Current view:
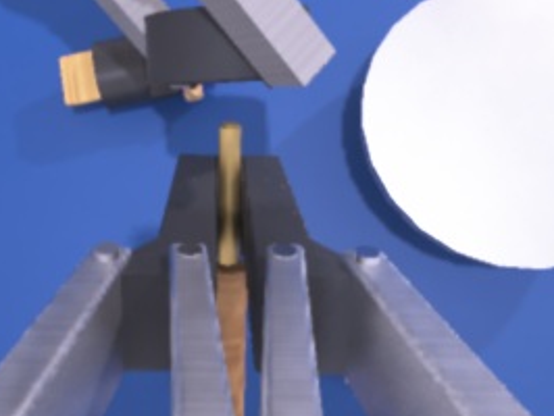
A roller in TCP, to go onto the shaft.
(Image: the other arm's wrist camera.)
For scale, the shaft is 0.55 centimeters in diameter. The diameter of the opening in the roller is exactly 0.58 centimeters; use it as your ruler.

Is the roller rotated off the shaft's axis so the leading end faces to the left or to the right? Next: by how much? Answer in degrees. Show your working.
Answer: Leading end at (230, 81)
10 mm back along its center line: (227, 41)
If it were straight, that would be at (230, 41)
The difference has a component of 3.1 px to the left
At about 4.09 px/mm, that's 3.1 / 4.09 = 0.8 mm
Its tail end leans asin(0.8 / 10) = 5° that way, so its leading end points to the right
Answer: right, 5 degrees

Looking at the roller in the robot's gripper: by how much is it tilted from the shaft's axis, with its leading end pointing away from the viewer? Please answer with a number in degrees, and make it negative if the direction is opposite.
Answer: -8

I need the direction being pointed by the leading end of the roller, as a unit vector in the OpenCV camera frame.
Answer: [0.06, 1.00, 0.03]

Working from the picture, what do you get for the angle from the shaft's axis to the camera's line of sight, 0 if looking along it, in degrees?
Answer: 77 degrees

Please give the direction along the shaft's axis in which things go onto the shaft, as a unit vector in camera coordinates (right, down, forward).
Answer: [-0.01, 0.98, 0.18]

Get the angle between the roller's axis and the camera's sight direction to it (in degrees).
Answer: 90 degrees

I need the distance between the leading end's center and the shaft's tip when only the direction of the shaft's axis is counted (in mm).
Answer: 10.7 mm

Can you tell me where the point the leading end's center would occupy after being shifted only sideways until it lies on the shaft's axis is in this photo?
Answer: (231, 80)

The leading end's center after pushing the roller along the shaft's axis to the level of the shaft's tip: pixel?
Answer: (229, 124)
